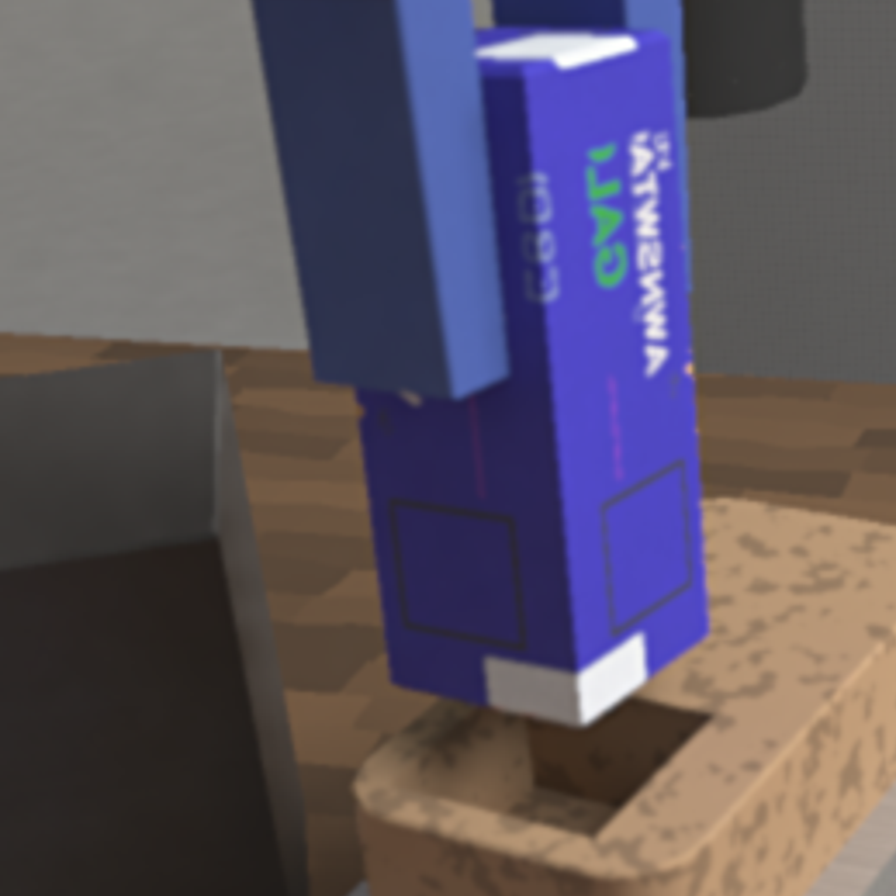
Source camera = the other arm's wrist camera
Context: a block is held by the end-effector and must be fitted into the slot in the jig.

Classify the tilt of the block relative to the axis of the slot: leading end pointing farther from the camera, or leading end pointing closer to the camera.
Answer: closer

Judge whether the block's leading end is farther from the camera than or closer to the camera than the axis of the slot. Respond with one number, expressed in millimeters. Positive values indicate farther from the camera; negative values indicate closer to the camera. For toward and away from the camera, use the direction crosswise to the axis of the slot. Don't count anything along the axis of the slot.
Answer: 6.8

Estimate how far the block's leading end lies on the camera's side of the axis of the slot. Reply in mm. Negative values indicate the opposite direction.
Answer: -6.8

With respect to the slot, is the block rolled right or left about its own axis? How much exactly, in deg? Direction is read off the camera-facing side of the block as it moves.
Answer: left, 2°

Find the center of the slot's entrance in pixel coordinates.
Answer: (553, 749)

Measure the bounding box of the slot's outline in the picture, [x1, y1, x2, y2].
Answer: [386, 670, 715, 839]

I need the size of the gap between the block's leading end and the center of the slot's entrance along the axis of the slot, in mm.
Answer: 6.5 mm

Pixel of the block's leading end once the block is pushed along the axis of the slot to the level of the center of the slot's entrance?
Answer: (559, 716)
